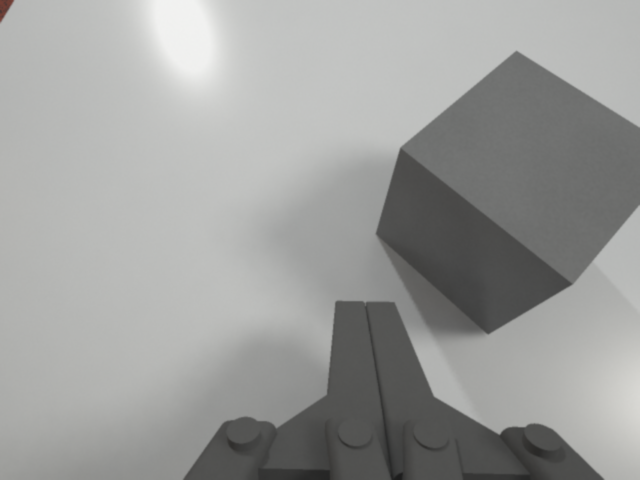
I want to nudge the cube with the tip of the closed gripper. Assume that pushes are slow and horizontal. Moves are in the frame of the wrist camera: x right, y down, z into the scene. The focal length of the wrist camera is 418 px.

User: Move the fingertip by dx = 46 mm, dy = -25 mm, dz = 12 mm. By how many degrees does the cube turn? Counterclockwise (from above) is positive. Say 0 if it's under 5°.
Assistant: 39

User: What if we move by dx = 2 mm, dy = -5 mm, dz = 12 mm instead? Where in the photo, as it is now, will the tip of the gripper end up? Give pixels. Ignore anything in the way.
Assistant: (366, 312)

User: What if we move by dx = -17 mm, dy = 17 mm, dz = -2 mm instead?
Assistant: (292, 416)

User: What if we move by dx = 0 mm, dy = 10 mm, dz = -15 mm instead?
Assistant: (370, 407)

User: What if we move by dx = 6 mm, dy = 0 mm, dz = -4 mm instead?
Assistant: (389, 343)
